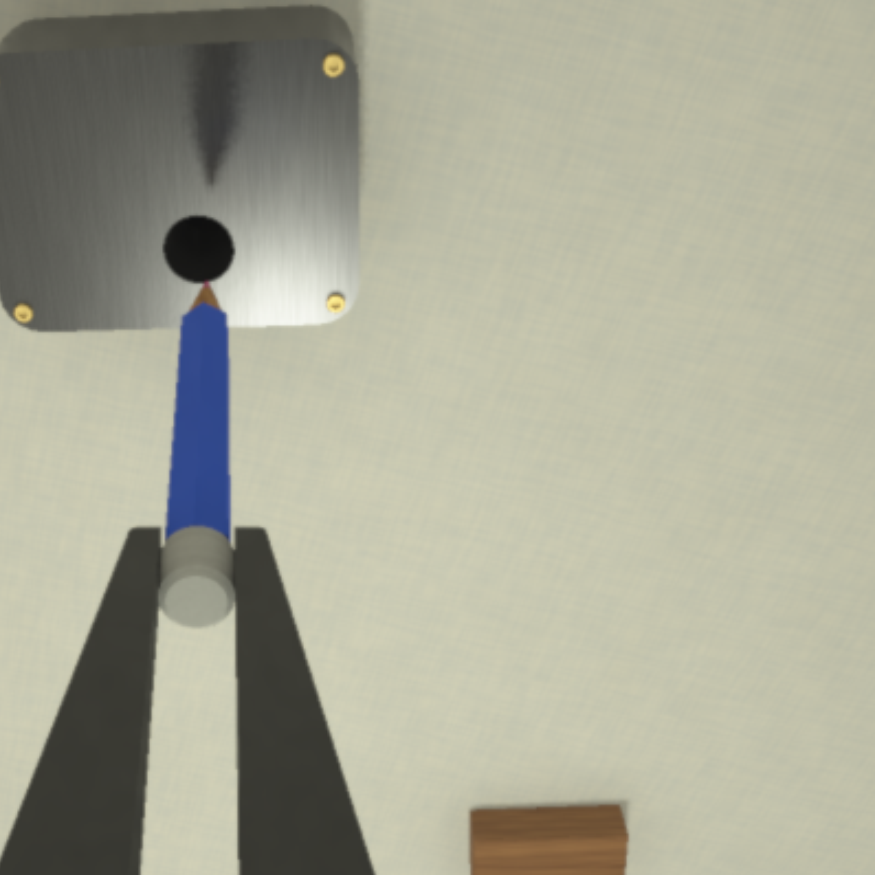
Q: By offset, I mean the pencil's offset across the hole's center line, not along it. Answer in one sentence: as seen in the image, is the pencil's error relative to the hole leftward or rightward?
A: Its error is rightward.

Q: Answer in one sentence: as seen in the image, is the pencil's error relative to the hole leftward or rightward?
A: Its error is rightward.

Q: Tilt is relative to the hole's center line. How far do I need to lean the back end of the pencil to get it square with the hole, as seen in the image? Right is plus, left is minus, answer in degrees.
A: -3.0°

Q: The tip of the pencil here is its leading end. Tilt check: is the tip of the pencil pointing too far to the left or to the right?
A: left

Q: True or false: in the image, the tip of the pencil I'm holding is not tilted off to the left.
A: False

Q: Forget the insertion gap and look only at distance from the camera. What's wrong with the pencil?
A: Too close to the camera.

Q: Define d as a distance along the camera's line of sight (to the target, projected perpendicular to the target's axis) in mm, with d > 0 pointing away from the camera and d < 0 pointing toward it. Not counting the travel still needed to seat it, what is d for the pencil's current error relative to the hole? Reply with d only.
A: -2

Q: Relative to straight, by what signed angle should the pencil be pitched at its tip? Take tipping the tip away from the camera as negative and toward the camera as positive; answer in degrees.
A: +2.0°

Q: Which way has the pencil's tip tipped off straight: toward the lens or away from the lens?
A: Away from the lens, by 2.0°.
